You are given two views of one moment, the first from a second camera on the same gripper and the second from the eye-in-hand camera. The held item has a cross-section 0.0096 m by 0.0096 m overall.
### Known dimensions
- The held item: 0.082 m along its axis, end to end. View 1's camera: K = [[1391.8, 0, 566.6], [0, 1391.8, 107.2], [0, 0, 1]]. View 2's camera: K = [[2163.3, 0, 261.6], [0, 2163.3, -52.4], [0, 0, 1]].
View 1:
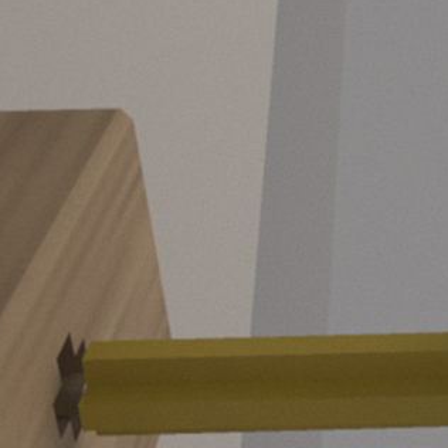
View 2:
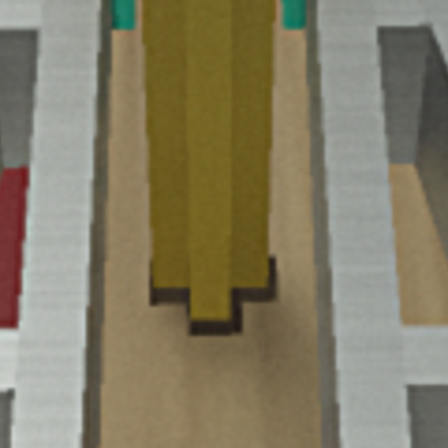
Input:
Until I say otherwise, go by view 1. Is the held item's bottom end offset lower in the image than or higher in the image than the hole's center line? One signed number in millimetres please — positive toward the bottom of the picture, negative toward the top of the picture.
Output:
0.2
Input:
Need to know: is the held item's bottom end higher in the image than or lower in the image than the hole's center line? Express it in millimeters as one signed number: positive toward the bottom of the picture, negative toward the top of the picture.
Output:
0.2
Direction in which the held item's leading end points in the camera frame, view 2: [-0.01, 0.68, 0.74]
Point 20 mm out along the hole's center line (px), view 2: (213, 136)
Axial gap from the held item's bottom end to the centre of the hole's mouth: 2.4 mm
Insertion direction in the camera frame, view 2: [-0.01, 0.68, 0.74]
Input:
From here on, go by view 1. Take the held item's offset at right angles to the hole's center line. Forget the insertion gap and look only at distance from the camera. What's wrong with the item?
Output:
Too close to the camera.
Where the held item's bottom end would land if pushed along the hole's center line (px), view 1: (70, 389)
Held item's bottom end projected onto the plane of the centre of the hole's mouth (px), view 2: (210, 287)
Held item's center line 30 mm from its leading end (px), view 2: (208, 40)
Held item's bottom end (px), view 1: (93, 388)
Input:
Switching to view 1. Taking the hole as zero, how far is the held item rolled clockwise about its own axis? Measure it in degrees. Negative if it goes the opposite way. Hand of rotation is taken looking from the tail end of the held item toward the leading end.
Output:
1.6
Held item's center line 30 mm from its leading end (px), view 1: (385, 381)
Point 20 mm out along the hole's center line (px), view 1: (266, 382)
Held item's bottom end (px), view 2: (210, 271)
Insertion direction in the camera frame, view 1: [-1.00, 0.02, -0.02]
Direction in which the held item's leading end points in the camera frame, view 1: [-1.00, 0.02, -0.02]
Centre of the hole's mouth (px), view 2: (213, 280)
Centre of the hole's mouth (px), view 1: (72, 387)
